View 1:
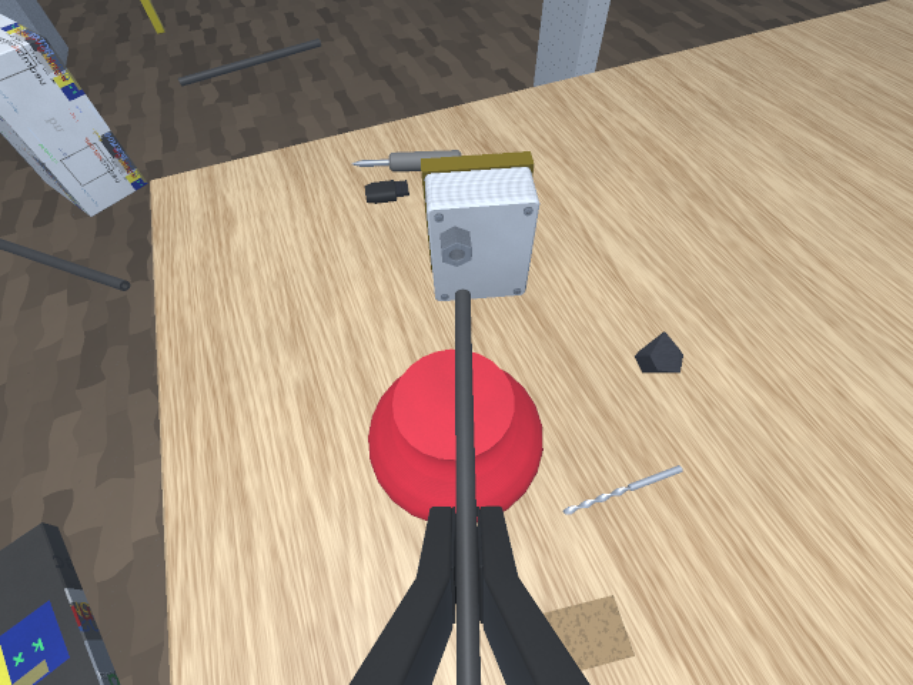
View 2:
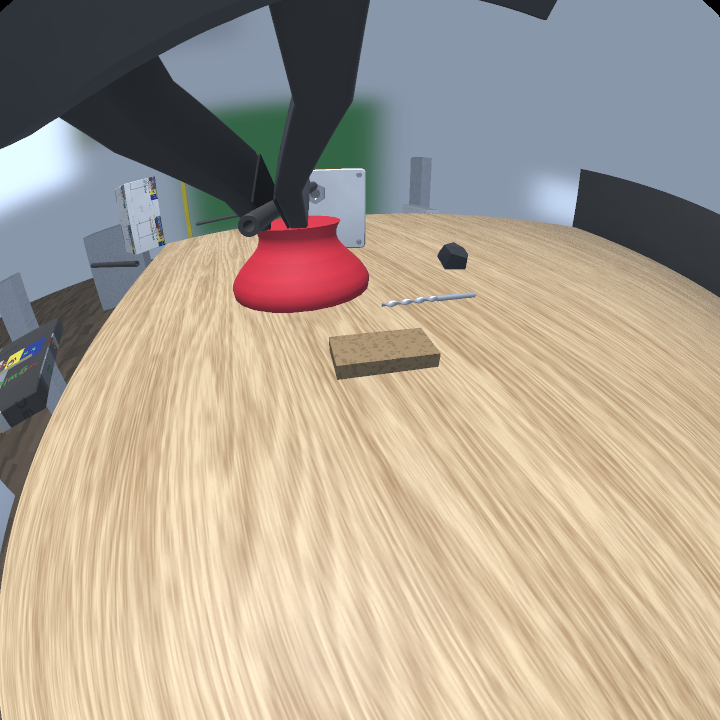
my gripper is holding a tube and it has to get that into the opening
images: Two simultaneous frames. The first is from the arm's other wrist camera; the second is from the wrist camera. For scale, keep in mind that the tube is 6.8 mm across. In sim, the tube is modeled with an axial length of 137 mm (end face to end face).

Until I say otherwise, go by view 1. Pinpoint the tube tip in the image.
(462, 294)
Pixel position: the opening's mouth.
(456, 255)
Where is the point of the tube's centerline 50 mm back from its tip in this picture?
(464, 400)
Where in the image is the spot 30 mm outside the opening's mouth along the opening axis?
(462, 303)
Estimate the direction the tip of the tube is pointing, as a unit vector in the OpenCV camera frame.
[-0.01, -0.85, 0.53]
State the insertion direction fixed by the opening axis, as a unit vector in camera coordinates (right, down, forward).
[-0.08, -0.83, 0.55]
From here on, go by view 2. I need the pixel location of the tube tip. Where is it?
(312, 186)
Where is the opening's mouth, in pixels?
(315, 194)
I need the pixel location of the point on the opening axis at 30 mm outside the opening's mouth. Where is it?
(313, 196)
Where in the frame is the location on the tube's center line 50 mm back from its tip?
(300, 193)
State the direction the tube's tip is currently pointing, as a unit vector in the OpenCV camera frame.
[0.00, -0.61, 0.79]
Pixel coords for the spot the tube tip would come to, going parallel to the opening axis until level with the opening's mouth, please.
(315, 184)
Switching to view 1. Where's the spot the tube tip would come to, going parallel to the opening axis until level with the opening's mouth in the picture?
(456, 243)
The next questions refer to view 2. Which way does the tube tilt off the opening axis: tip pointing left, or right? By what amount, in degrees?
Right, 4 deg
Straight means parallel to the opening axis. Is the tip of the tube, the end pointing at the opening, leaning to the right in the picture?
Yes
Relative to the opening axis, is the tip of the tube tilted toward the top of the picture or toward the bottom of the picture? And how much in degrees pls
Up, 2 deg
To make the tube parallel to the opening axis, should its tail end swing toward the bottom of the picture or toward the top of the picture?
Up
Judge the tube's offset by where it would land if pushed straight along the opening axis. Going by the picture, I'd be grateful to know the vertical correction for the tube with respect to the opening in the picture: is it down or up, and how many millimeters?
Down, 7.9 mm
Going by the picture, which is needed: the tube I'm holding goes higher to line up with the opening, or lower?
lower
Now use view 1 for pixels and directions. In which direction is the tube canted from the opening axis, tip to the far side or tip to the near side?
Near side
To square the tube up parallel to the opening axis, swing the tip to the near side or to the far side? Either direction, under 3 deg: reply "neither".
neither
